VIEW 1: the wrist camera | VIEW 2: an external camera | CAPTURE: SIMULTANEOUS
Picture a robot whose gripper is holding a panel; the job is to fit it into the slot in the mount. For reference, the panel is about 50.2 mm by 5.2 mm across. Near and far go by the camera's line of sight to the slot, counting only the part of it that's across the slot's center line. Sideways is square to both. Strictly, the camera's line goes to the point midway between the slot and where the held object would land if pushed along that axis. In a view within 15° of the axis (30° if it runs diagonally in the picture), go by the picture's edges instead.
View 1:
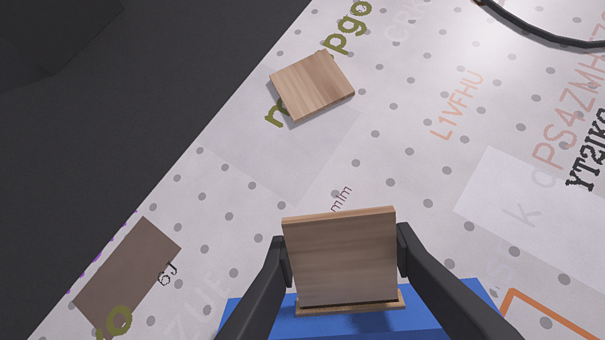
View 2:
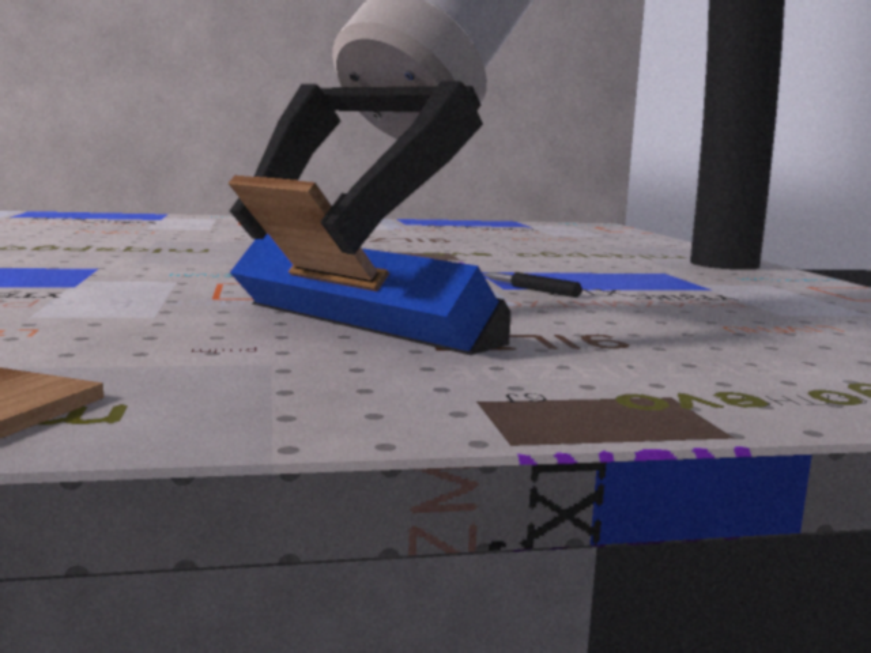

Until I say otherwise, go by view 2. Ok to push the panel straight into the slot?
Yes. It's lined up and straight, so push it straight in.
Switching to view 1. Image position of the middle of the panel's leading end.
(347, 298)
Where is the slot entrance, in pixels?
(348, 300)
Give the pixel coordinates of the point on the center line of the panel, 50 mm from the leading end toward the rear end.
(337, 220)
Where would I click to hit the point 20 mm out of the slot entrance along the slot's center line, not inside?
(344, 272)
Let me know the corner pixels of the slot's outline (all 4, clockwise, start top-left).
(300, 299), (396, 292), (399, 301), (300, 309)
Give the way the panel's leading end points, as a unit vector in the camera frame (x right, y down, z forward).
[0.16, 0.90, 0.42]
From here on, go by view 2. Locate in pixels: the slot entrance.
(335, 270)
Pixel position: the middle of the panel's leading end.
(334, 268)
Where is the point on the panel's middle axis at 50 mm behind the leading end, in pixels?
(273, 188)
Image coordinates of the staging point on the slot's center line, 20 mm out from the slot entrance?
(312, 240)
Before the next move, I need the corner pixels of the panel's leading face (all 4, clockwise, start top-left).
(299, 257), (377, 271), (371, 280), (293, 265)
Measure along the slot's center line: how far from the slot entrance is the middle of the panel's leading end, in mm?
1 mm
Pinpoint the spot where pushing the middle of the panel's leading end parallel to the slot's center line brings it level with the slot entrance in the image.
(335, 270)
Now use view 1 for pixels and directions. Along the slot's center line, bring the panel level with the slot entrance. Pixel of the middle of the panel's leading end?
(347, 300)
